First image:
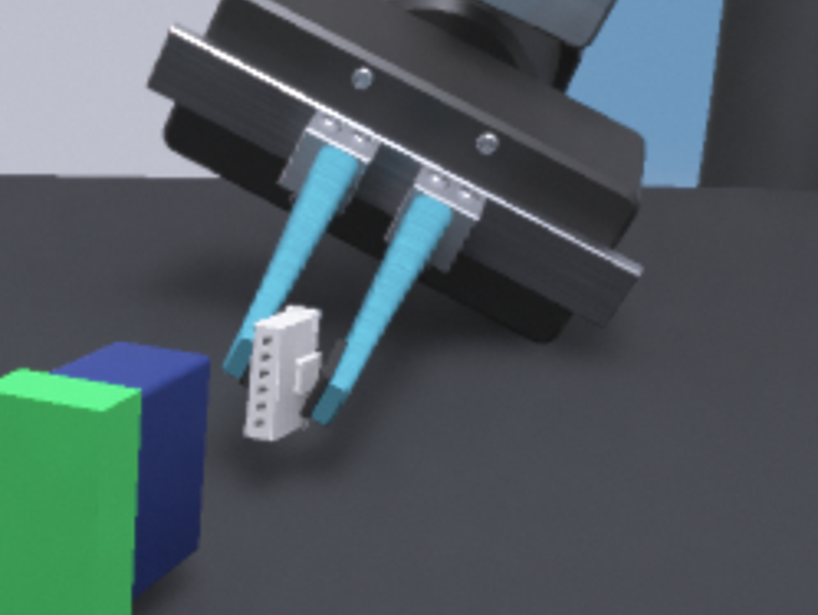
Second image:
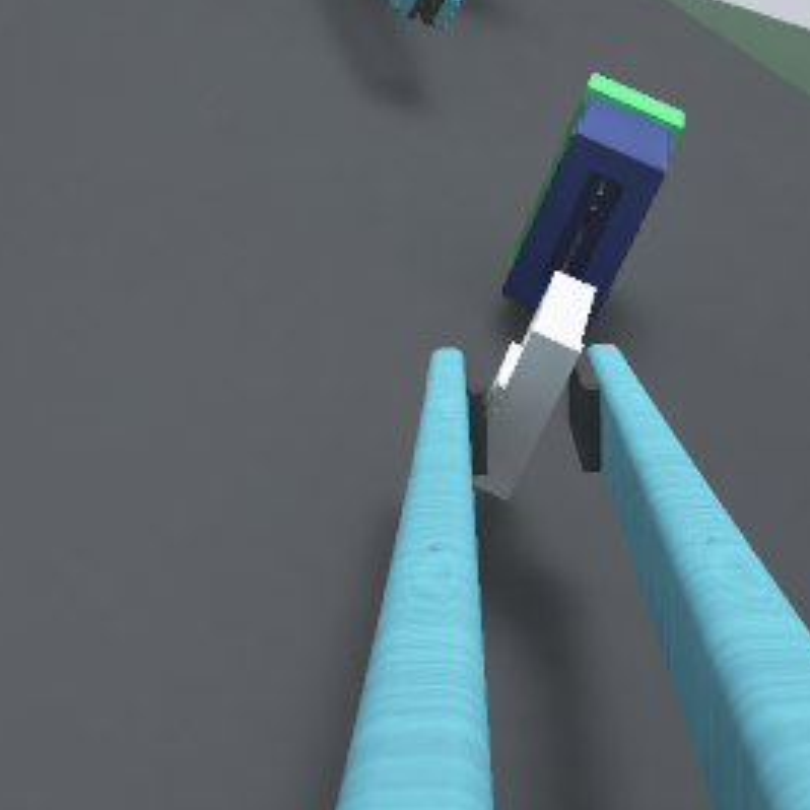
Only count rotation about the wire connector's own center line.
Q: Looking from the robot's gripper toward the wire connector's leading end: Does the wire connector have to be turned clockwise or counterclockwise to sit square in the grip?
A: counterclockwise

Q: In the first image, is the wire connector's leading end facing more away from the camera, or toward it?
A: toward
